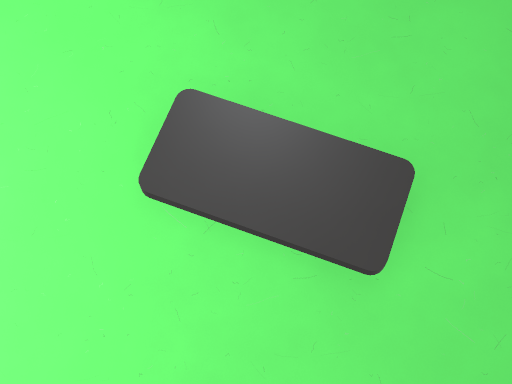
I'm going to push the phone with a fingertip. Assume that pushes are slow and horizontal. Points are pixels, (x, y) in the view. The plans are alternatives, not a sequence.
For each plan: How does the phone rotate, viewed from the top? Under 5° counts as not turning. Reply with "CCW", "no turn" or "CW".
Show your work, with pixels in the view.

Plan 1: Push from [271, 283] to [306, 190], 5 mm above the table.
Center of mass: [276, 178]
Looking along the push, its line passes 20 mm right of the center of mass.
Pushing on the right turns it counterclockwise.
Answer: CCW

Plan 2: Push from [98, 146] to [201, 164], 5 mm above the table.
Center of mass: [276, 178]
The line of the push goes through the center of mass.
That leaves almost no lever to turn it.
Answer: no turn

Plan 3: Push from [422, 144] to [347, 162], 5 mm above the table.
Center of mass: [276, 178]
Looking along the push, its line passes 1 mm left of the center of mass.
The fingertip meets that side 55° from head-on, so it slides along it, and the force ends up left of the center of mass.
That turns it clockwise.
Answer: CW

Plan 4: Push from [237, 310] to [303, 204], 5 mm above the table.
Center of mass: [276, 178]
Looking along the push, its line passes 23 mm right of the center of mass.
Pushing on the right turns it counterclockwise.
Answer: CCW

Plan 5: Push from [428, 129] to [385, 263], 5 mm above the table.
Center of mass: [276, 178]
Looking along the push, its line passes 79 mm left of the center of mass.
Pushing on the left turns it clockwise.
Answer: CW

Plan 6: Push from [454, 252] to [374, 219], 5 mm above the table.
Center of mass: [276, 178]
The line of the push goes through the center of mass.
That leaves almost no lever to turn it.
Answer: no turn
